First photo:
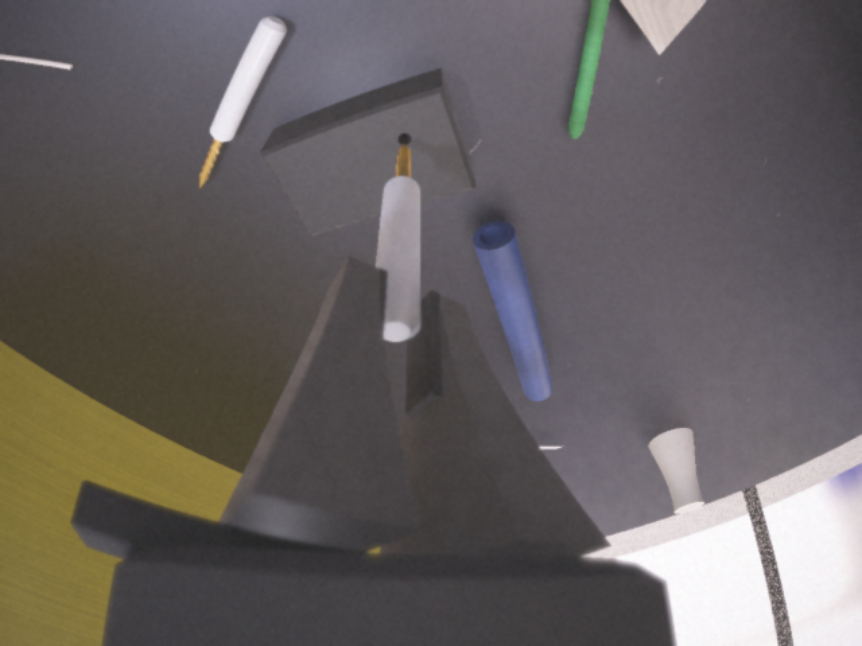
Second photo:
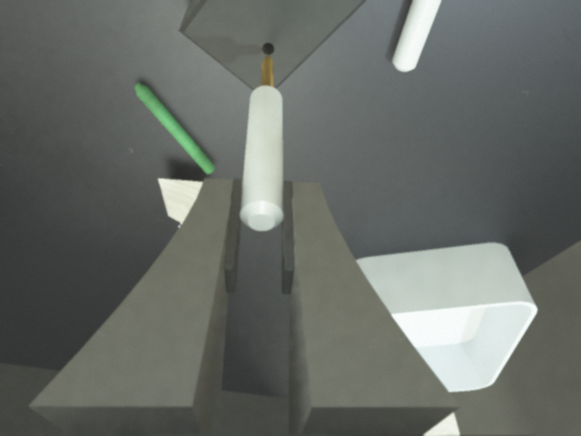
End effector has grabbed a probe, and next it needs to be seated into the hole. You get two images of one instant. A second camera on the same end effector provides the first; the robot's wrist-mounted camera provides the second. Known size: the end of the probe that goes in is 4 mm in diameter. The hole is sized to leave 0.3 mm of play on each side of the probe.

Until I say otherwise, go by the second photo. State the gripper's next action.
It's lined up and straight, so push it straight in.
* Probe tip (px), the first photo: (404, 144)
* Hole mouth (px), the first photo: (404, 139)
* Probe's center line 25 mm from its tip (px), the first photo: (402, 183)
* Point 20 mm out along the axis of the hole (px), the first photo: (402, 168)
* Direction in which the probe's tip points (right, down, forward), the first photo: [-0.02, -0.75, 0.66]
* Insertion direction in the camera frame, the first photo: [-0.02, -0.75, 0.66]
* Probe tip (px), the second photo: (268, 55)
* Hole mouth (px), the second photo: (268, 48)
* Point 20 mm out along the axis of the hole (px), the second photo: (267, 76)
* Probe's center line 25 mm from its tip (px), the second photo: (266, 92)
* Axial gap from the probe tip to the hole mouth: 4 mm
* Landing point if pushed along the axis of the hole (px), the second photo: (268, 49)
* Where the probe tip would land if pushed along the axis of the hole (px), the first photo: (405, 138)
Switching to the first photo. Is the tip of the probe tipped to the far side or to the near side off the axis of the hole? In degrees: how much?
0°
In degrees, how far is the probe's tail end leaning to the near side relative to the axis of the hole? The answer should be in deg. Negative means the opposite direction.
0
